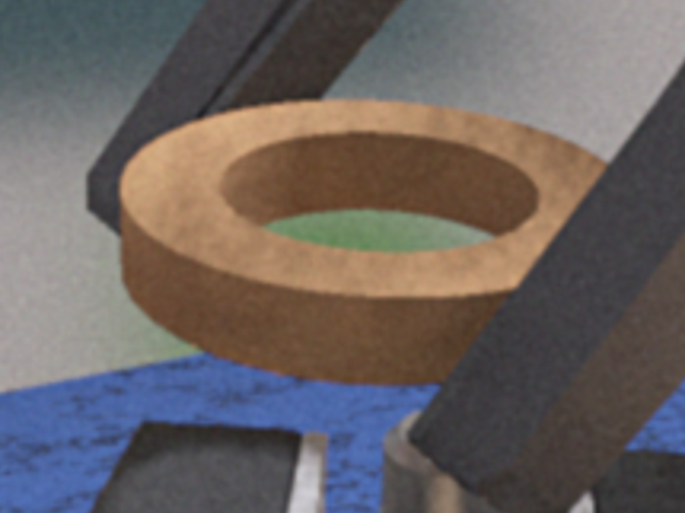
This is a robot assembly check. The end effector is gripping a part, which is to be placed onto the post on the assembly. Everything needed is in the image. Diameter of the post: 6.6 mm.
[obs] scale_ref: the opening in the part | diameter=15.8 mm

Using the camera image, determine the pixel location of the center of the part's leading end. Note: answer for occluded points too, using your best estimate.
(376, 272)
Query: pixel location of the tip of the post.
(448, 431)
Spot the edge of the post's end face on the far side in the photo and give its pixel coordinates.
(448, 407)
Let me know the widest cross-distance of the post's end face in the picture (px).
98 px
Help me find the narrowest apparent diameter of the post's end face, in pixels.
47 px
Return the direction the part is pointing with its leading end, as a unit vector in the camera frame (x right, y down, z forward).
[-0.05, 0.95, 0.31]
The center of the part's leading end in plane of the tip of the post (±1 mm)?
no
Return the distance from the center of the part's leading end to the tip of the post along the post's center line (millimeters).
9 mm
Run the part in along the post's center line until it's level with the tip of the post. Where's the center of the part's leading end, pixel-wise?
(368, 429)
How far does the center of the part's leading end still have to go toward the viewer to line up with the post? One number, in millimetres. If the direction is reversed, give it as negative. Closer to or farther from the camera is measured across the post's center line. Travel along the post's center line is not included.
0
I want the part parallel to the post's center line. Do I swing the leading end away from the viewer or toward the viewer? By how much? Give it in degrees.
0 deg
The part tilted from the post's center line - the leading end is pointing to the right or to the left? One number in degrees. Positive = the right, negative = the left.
0
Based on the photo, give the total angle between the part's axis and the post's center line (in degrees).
0 deg
